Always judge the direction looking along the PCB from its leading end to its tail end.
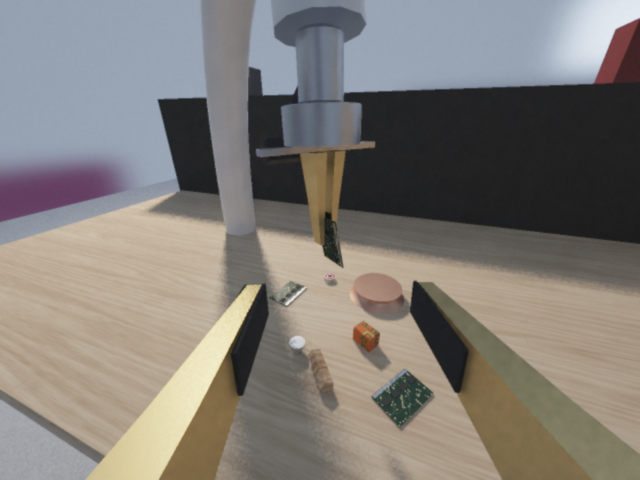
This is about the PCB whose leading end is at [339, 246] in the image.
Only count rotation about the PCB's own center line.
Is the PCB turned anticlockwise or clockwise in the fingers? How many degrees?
anticlockwise, 11°
